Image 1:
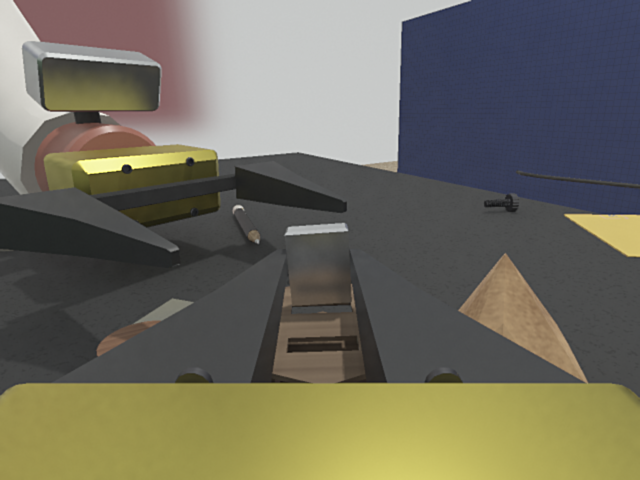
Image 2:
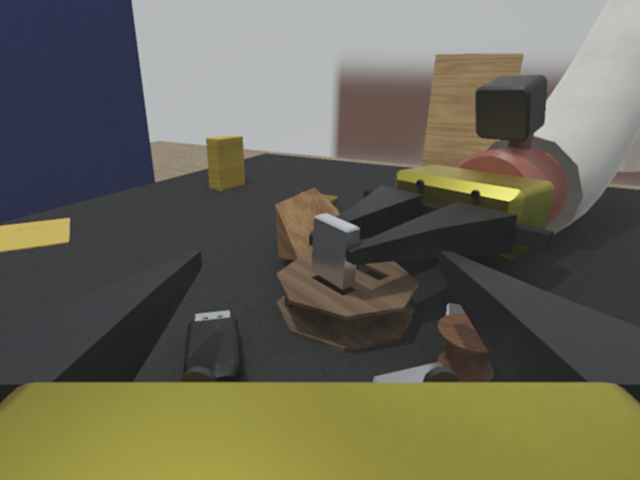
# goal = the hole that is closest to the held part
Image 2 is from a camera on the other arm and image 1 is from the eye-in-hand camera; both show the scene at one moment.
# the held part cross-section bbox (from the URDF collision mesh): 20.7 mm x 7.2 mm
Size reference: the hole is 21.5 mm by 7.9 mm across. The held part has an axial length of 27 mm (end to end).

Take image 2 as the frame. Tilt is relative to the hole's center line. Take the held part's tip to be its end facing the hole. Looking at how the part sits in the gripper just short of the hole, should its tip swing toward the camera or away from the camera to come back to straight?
Its tip should swing 2° toward the camera.
